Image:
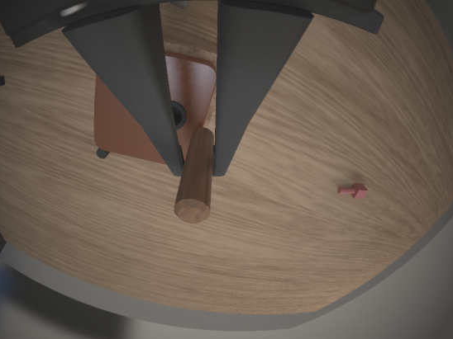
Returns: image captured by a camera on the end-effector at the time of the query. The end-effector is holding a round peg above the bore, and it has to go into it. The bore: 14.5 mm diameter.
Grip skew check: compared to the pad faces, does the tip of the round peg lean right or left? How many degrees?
Right, 3°
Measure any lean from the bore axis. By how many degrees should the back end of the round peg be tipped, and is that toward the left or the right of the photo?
2°, toward the right.
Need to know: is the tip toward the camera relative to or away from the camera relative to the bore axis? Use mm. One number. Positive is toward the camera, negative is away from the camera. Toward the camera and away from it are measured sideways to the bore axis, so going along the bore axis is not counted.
-5.9
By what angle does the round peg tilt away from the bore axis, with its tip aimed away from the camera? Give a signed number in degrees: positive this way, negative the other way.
-3
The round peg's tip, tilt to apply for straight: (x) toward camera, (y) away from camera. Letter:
y
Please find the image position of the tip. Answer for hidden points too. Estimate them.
(202, 136)
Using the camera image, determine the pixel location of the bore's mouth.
(170, 116)
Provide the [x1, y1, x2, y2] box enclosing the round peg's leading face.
[194, 128, 211, 143]
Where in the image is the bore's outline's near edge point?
(172, 106)
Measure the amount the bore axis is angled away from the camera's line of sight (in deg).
23°
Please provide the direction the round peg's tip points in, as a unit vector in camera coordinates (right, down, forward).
[0.04, -0.62, 0.79]
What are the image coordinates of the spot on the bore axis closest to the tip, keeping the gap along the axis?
(169, 118)
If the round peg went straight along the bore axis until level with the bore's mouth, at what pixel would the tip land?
(203, 133)
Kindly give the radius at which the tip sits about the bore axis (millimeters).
23.5 mm
